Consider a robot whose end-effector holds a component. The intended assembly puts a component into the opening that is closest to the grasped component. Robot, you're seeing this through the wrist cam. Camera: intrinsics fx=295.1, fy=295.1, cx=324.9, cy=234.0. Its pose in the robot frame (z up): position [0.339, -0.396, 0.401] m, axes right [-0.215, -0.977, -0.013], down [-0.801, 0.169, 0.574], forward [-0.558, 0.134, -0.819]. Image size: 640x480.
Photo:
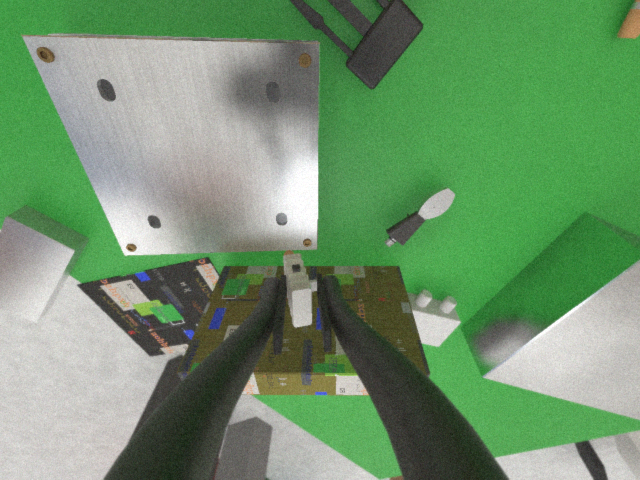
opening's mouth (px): [281, 219]
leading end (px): [288, 255]
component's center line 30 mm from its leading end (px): [300, 300]
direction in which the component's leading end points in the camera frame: [-0.24, -0.49, 0.84]
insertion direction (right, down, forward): [-0.08, -0.57, 0.81]
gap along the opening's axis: 20.9 mm
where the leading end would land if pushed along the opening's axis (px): [289, 229]
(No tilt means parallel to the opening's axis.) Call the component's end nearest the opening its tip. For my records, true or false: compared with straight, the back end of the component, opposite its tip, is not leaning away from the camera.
True
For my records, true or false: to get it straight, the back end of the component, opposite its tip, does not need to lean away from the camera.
False
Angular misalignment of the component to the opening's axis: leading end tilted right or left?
left
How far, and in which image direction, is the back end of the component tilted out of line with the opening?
9° to the right
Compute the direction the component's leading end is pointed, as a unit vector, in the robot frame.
[-0.03, 0.27, -0.96]
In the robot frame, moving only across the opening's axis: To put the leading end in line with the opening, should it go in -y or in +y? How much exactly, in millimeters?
+y, 2.0 mm
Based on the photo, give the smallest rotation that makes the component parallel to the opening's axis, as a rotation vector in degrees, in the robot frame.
[-10, -3, 0]
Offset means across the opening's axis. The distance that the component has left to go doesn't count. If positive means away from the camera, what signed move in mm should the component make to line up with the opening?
-5.8 mm
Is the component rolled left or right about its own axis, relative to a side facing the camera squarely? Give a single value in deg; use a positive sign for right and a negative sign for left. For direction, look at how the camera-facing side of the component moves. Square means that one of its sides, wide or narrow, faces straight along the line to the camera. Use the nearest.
9
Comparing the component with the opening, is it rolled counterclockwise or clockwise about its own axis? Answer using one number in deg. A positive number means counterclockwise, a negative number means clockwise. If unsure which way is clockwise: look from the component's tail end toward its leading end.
0
